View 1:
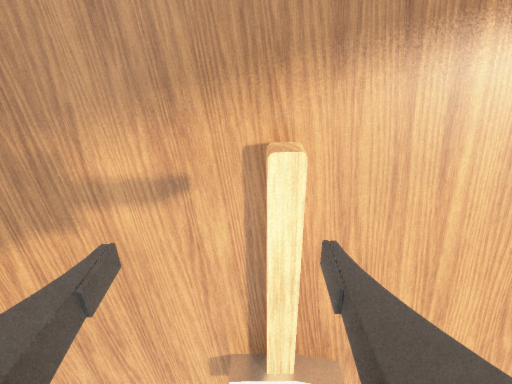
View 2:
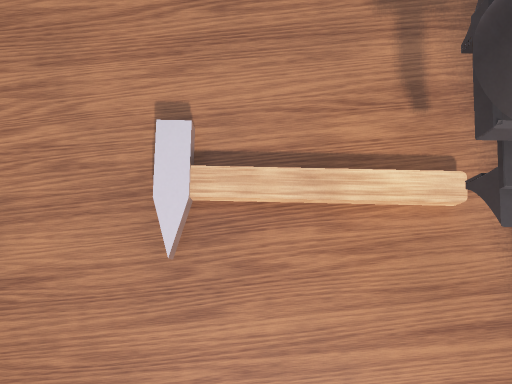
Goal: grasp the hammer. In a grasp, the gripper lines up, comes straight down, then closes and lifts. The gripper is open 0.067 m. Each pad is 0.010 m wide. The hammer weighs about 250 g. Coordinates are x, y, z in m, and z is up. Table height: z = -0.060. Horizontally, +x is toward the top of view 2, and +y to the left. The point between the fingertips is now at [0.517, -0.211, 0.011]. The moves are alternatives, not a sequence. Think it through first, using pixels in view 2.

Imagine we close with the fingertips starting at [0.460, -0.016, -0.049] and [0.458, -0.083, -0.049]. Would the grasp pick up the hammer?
Open fingertips: [114, 237] and [227, 239]
Their height above the table: 0.011 m
Way in: clear.
The fingers overlap it by 0.010 m from their tips.
Width at the pads: 0.009 m
Once gripped, the pads press on it about 15° from head-on.
Weight: about 250 g
Center of mass: [192, 178], 0.038 m horizontally from the middle of where it's gripped
The pads can hold that.
Answer: Yes.

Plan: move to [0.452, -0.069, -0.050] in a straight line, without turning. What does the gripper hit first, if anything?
Path of the gripper's tip: [472, 116] to [203, 249]
Height above the table: 0.071 m to 0.010 m
After 0.152 m, a finger hits the hammer at [233, 181].
Answer: The hammer

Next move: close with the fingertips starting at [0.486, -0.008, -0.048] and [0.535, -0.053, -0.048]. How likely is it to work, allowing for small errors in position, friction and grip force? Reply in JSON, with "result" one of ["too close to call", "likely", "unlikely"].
Open fingertips: [101, 193] and [178, 113]
Their height above the table: 0.012 m
Way in: clear.
The fingers overlap it by 0.009 m from their tips.
They only catch its edge, so the first finger pushes it aside.
Answer: {"result": "unlikely"}

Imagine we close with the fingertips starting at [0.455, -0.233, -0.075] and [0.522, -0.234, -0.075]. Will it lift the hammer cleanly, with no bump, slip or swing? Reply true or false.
Open fingertips: [465, 247] and [462, 144]
Their height above the table: -0.015 m
Way in: a finger hits the table at [466, 248].
Answer: false

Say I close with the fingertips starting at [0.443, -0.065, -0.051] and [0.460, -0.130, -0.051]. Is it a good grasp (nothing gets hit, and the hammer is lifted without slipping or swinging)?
Open fingertips: [196, 264] and [305, 237]
Their height above the table: 0.009 m
Way in: clear.
Between the pads: nothing. They close 0.018 m to the side of it.
Answer: No

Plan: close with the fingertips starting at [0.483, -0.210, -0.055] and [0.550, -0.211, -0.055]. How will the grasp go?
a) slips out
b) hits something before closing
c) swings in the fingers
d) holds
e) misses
Open fingertips: [436, 199] and [433, 93]
Their height above the table: 0.005 m
Way in: a finger hits the hammer at [433, 197].
Answer: b

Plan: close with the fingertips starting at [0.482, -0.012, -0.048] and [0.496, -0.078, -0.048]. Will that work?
Open fingertips: [109, 199] and [218, 176]
Their height above the table: 0.012 m
Way in: a finger hits the hammer at [220, 182].
Answer: No
